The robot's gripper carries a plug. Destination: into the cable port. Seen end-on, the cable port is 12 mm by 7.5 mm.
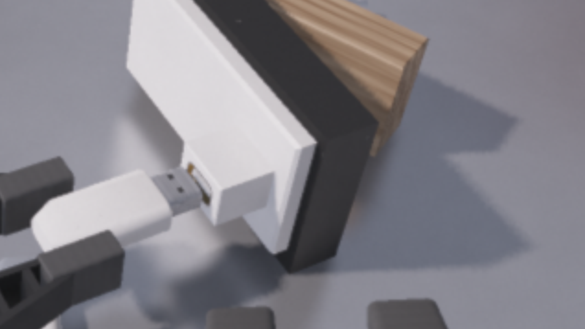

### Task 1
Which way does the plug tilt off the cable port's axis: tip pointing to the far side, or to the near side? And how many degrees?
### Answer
0°
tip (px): (190, 186)
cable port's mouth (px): (199, 184)
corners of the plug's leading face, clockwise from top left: (181, 162), (203, 192), (200, 210), (178, 180)
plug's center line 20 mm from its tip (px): (124, 210)
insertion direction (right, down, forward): [0.88, -0.30, 0.36]
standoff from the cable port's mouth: 2 mm
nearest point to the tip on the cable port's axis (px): (191, 187)
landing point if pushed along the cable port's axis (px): (198, 183)
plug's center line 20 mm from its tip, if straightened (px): (124, 210)
